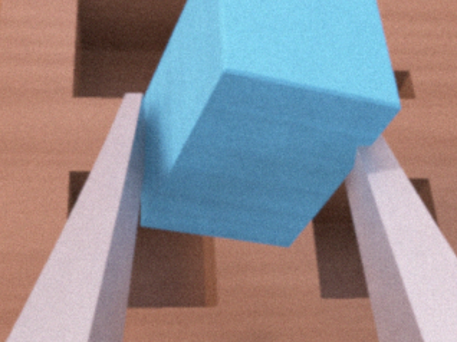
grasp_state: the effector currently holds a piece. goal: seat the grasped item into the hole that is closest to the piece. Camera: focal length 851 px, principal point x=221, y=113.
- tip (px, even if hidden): x=212, y=174
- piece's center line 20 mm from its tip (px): x=247, y=116

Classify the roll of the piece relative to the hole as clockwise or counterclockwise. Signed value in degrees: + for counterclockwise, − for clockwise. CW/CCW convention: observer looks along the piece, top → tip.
-2

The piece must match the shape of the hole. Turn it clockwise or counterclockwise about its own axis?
counterclockwise
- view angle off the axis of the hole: 24 degrees

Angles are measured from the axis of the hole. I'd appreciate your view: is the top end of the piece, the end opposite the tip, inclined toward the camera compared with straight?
No

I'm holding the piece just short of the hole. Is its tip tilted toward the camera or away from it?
Toward the camera.

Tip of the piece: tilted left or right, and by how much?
Left by 14°

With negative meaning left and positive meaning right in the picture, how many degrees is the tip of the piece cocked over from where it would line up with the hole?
-14°

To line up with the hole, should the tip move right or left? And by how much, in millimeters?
14.2 mm left

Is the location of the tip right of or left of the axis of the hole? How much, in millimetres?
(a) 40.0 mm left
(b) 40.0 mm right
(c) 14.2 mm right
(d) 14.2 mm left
c

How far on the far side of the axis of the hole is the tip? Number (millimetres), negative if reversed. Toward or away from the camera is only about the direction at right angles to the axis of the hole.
1.8

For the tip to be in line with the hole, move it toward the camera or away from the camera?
toward
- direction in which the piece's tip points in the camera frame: [-0.34, 0.60, 0.72]
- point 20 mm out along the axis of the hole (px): x=143, y=199
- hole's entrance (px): x=141, y=236
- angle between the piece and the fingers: 69 degrees
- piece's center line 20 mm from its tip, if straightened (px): x=222, y=124
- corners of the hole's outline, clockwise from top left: x=69, y=171, x=211, y=171, x=218, y=307, x=62, y=309
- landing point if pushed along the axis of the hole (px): x=200, y=236
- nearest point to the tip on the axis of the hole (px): x=144, y=173
